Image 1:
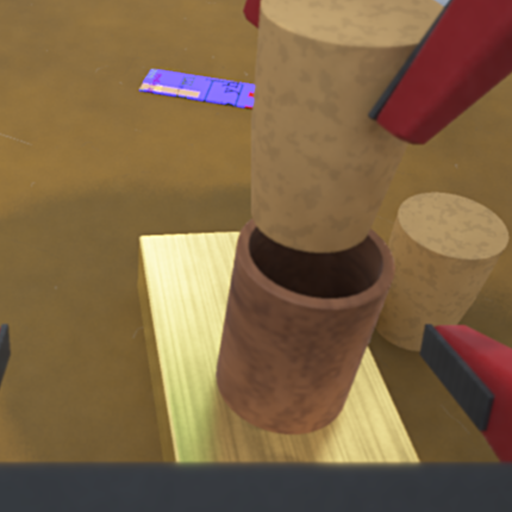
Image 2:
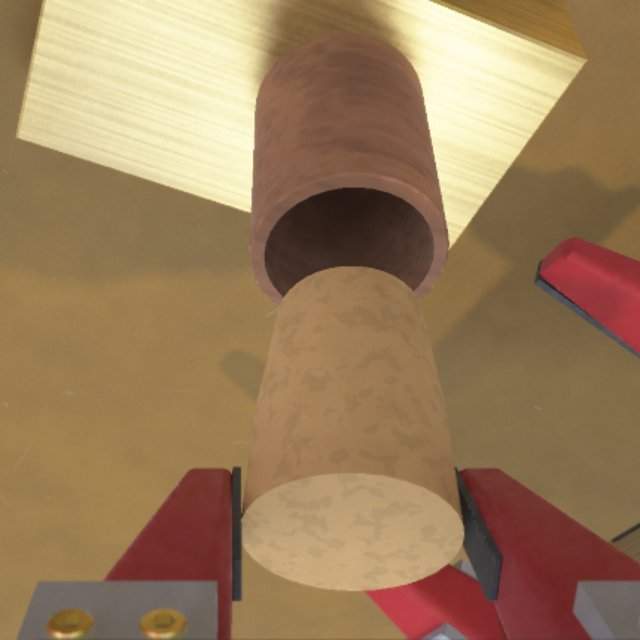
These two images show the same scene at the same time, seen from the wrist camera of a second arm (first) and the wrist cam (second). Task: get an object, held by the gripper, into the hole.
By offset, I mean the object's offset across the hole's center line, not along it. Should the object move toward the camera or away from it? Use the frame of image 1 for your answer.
away
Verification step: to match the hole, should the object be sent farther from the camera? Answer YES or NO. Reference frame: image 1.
YES
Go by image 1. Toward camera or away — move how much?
2.7 mm away from the camera.
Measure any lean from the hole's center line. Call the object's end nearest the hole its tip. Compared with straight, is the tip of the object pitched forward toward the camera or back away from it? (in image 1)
The tip is pitched forward toward the camera.
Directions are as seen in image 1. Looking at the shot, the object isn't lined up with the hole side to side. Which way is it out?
Left
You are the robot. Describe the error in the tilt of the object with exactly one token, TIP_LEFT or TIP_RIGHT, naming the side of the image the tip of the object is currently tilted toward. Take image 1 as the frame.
TIP_RIGHT
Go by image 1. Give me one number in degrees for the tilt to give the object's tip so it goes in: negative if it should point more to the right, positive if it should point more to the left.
+2°
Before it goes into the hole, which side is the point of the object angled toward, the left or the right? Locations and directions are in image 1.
It's angled toward the right.
